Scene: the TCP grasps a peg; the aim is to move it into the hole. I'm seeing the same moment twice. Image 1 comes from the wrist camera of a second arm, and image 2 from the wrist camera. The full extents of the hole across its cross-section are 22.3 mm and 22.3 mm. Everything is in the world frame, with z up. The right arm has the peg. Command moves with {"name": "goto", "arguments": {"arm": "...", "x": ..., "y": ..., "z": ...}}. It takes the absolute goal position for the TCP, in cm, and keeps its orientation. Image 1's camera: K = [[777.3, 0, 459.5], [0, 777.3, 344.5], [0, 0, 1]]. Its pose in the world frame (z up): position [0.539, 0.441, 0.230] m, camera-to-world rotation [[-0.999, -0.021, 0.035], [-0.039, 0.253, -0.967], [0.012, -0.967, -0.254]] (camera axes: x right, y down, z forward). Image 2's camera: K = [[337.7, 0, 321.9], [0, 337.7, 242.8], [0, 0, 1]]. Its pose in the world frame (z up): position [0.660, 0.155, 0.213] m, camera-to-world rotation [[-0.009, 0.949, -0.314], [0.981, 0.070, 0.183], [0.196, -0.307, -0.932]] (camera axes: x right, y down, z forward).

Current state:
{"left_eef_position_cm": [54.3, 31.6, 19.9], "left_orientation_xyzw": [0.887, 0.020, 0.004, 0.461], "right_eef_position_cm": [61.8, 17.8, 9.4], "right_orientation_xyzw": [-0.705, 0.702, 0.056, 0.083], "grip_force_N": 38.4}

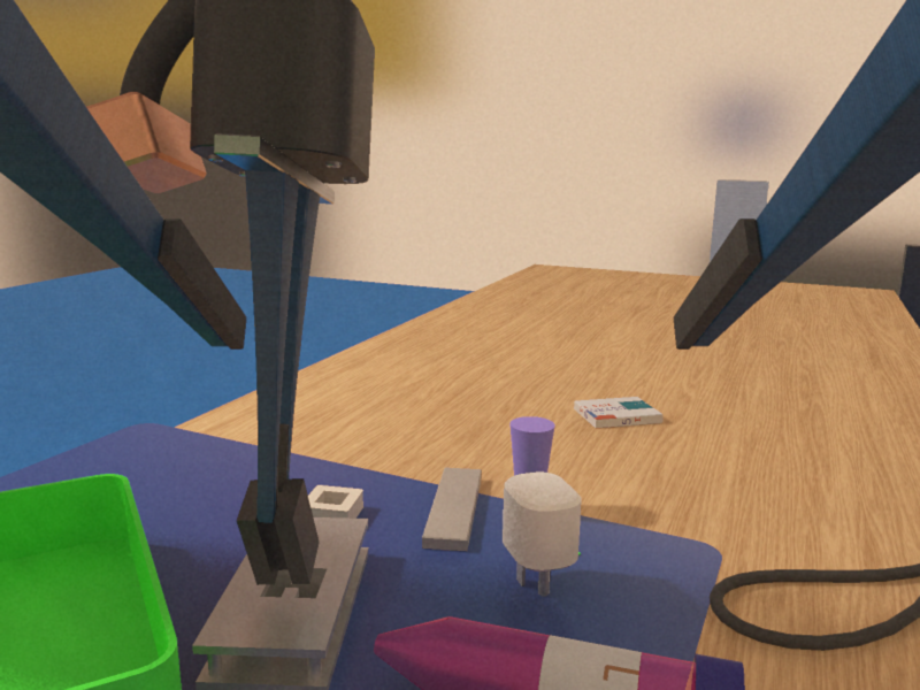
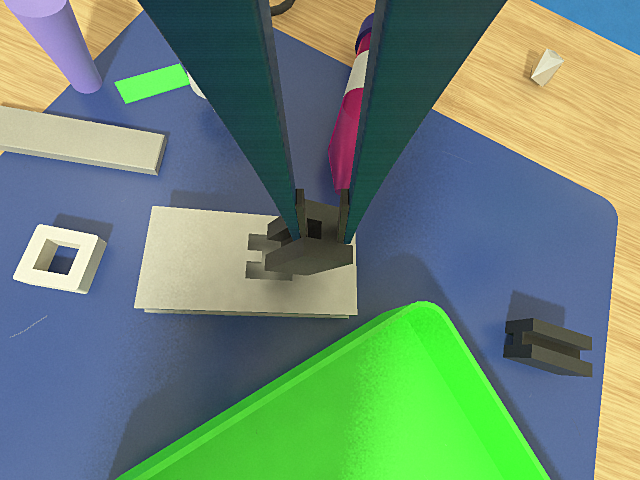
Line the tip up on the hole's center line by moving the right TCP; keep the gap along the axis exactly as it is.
{"name": "goto", "arguments": {"arm": "right", "x": 61.8, "y": 17.1, "z": 9.4}}

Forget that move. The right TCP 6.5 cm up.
{"name": "goto", "arguments": {"arm": "right", "x": 61.8, "y": 17.8, "z": 15.9}}
